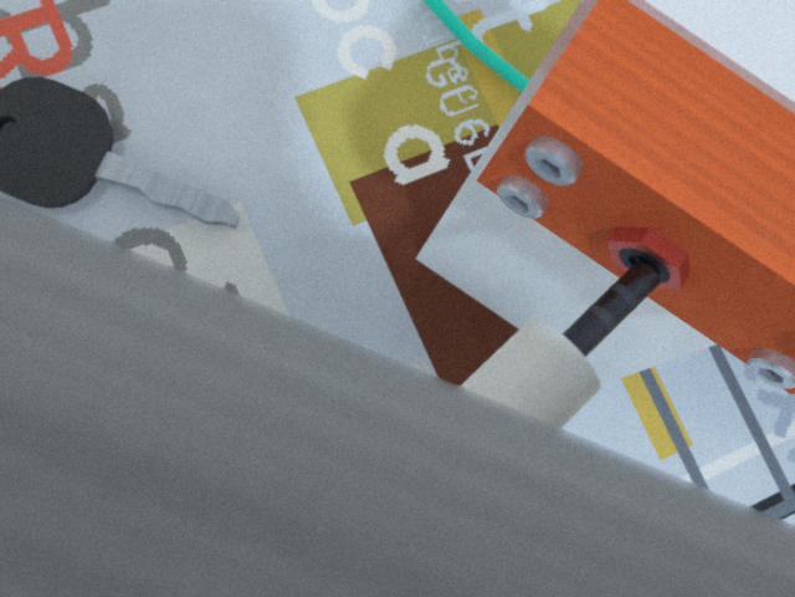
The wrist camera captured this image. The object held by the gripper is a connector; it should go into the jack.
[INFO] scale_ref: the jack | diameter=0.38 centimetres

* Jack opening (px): x=644, y=265
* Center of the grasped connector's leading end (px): x=650, y=270
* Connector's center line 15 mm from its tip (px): x=556, y=362
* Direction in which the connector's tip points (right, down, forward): [0.72, -0.65, 0.23]
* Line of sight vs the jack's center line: 66 deg
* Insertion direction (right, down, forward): [0.54, -0.80, 0.25]
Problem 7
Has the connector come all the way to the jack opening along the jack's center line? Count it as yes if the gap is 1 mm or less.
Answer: Yes
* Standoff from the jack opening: 0.4 mm
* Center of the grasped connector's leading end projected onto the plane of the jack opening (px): x=652, y=267
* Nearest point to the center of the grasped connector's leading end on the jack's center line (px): x=642, y=268
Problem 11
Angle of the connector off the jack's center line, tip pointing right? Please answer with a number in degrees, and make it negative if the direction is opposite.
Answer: 13
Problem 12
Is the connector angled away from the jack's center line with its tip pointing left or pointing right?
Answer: Right
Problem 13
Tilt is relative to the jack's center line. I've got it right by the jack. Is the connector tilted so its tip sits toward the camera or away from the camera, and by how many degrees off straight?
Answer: Tip away from the camera, 2°
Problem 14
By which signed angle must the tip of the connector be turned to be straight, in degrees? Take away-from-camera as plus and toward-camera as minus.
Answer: -2°
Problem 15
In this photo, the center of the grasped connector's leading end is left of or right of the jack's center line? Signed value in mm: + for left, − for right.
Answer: -0.9
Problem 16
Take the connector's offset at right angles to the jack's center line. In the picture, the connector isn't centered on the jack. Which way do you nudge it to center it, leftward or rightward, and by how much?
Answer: Leftward, 0.9 mm
